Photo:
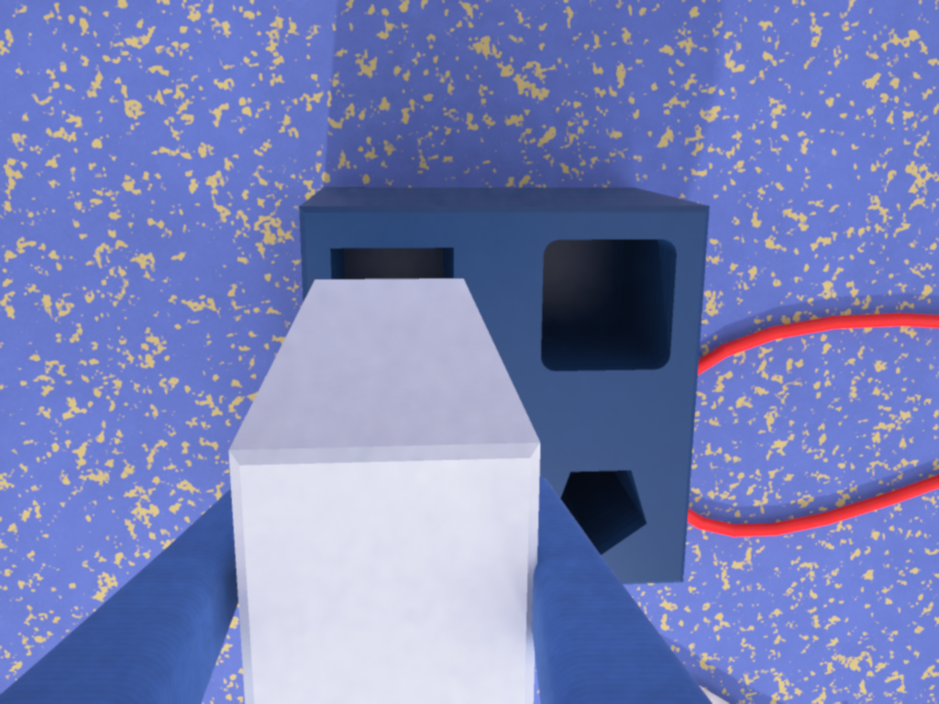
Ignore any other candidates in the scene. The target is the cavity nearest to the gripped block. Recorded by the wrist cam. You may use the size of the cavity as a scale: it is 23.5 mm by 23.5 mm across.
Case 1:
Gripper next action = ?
It's lined up and straight, so push it straight in.
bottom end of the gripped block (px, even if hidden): (390, 349)
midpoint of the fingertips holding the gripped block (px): (395, 491)
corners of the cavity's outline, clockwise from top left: (330, 248), (453, 247), (453, 365), (334, 367)
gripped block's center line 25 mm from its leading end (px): (390, 396)
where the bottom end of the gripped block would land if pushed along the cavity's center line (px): (392, 307)
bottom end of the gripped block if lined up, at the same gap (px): (392, 350)
